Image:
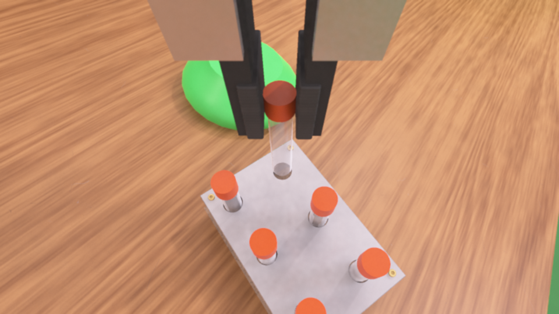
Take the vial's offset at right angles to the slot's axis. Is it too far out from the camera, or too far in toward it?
Too far in toward the camera, 9.3 mm.
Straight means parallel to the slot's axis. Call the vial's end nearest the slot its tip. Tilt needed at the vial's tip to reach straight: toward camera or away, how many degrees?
Away, 4°
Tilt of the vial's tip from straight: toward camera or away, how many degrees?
Toward, 4°
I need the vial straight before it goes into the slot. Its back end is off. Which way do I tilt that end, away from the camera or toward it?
Toward the camera.
